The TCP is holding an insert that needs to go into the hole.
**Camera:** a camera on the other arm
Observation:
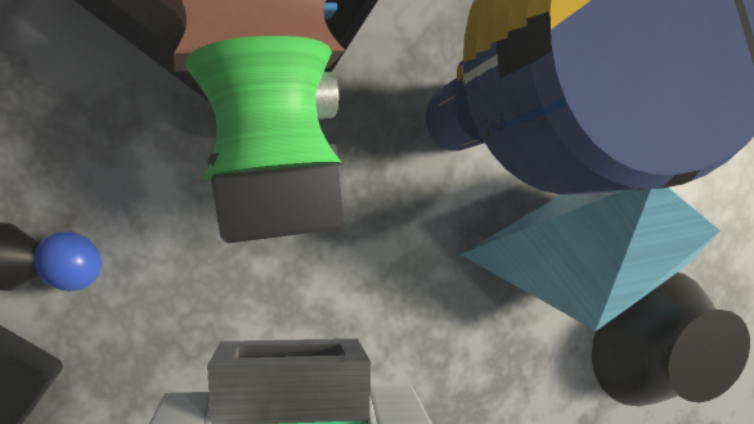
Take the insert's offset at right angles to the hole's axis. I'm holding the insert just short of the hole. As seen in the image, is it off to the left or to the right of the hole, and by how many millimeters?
To the left, 1.0 mm

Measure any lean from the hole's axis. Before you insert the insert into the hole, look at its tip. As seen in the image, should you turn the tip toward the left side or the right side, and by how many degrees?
The left side, 6 degrees

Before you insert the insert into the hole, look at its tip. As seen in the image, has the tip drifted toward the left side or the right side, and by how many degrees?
The right side, 6 degrees

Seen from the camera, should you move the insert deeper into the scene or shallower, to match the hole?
Deeper

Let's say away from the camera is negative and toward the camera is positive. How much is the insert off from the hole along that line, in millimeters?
+6.0 mm

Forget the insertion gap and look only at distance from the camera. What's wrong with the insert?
Too close to the camera.
